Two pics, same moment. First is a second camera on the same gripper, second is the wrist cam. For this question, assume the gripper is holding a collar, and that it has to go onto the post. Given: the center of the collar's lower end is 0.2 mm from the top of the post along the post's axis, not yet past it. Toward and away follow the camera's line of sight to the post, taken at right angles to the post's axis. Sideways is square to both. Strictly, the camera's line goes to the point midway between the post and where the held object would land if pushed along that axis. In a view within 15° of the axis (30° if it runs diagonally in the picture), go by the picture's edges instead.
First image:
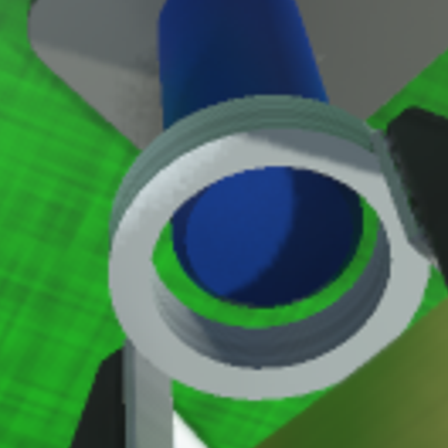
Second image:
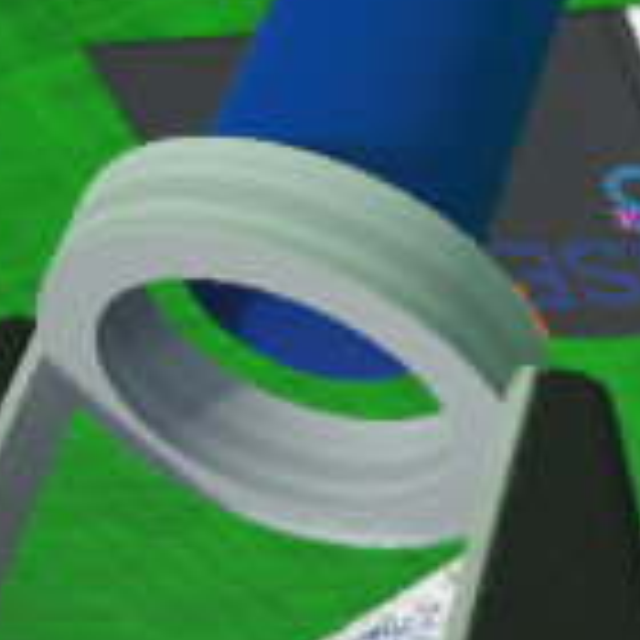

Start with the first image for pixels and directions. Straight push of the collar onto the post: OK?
Yes. It's lined up and straight, so slide it straight on.

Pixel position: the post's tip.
[269, 236]

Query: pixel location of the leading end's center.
[263, 232]

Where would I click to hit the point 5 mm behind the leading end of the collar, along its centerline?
[268, 256]

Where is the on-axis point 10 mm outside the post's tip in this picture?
[278, 284]

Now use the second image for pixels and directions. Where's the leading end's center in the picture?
[308, 309]

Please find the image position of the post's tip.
[304, 298]

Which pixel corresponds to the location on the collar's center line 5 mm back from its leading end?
[287, 366]

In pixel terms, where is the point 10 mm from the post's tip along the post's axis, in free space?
[260, 416]

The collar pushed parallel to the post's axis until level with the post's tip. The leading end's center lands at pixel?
[309, 306]

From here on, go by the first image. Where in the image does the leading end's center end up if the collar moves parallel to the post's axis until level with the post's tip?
[263, 231]
